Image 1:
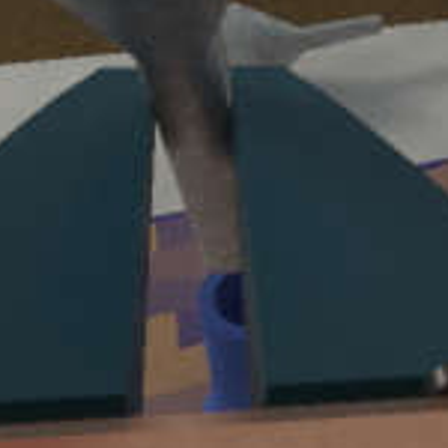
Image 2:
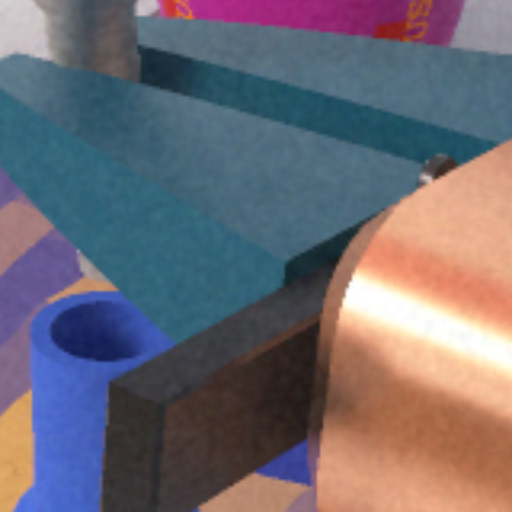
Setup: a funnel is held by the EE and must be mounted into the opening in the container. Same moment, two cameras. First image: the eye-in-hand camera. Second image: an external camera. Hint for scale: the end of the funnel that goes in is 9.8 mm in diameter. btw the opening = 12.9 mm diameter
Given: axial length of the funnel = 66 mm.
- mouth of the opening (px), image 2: [105, 330]
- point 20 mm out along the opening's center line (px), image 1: [244, 188]
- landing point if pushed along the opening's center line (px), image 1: [239, 314]
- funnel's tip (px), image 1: [230, 252]
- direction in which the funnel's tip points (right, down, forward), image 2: [0.00, 0.73, 0.68]
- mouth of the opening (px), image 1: [256, 293]
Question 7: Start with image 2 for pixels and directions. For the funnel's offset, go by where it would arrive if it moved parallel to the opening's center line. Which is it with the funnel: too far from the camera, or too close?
Too close to the camera, 4.5 mm.
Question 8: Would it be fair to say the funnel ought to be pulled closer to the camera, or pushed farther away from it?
pushed
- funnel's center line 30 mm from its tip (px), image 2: [91, 29]
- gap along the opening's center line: 12.1 mm
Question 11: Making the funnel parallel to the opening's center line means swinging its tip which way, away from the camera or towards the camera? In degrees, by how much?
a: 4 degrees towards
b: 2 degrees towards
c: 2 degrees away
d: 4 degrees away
a
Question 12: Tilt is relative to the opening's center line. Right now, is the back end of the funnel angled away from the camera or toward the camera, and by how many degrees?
Toward the camera, 4 degrees
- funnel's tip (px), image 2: [114, 262]
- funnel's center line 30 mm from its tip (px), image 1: [180, 67]
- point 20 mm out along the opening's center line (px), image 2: [103, 180]
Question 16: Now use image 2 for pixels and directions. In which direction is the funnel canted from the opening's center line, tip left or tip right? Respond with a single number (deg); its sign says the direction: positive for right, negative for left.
4
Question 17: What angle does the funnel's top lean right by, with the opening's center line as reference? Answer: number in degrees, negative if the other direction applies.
-4
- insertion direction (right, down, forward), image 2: [-0.07, 0.78, 0.62]
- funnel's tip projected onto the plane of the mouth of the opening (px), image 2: [114, 352]
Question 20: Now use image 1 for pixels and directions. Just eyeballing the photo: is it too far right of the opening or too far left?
It's too far left.
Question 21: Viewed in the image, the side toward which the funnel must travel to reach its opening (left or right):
Right
